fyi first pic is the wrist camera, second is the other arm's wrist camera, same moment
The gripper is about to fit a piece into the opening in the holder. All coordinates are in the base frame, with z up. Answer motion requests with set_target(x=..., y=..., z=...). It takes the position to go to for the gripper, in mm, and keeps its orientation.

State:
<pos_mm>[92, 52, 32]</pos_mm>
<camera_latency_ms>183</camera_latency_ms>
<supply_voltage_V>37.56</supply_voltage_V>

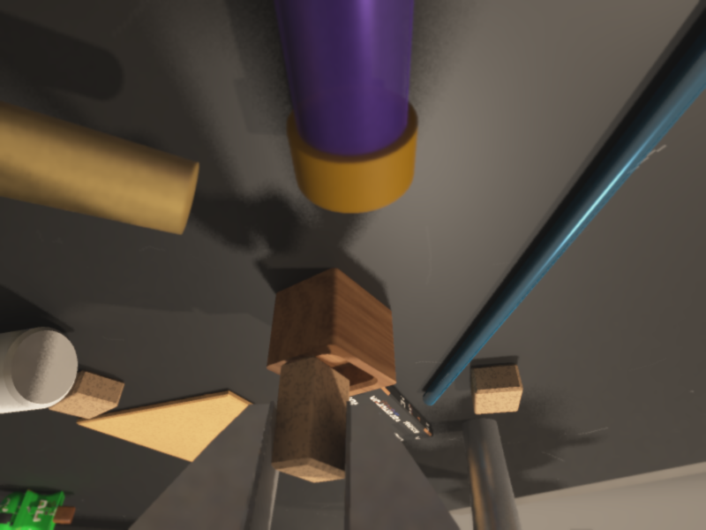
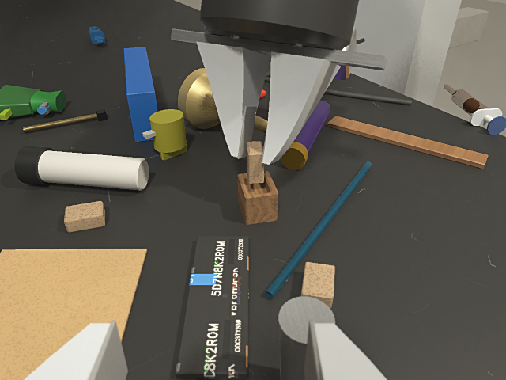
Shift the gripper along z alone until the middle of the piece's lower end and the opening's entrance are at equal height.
set_target(x=92, y=52, z=31)
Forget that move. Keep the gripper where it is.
set_target(x=92, y=52, z=32)
